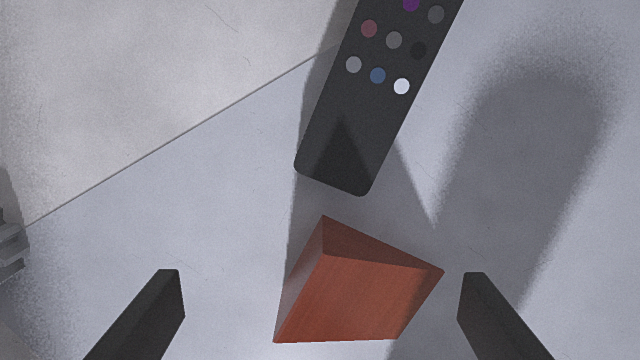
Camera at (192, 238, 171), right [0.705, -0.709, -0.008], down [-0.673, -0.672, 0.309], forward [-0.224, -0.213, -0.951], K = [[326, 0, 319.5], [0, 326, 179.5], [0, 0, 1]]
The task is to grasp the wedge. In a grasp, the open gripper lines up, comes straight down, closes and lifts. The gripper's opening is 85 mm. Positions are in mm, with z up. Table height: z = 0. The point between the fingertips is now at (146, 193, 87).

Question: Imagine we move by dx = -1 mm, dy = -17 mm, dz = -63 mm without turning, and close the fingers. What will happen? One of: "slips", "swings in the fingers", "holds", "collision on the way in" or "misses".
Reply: slips

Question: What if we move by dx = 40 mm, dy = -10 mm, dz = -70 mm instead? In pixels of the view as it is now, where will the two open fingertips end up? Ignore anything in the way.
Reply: (307, 166) and (481, 167)

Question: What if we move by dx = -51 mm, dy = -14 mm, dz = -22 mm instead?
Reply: (156, 352) and (360, 355)

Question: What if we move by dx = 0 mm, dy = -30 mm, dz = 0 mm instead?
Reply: (256, 348) and (516, 351)

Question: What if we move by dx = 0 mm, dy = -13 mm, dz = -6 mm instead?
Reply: (221, 305) and (476, 308)

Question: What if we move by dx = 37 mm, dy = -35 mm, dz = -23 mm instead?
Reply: (343, 251) and (572, 254)

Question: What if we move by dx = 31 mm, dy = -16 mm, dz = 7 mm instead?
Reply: (287, 276) and (596, 279)

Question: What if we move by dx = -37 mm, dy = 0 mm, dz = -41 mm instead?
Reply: (170, 283) and (357, 285)
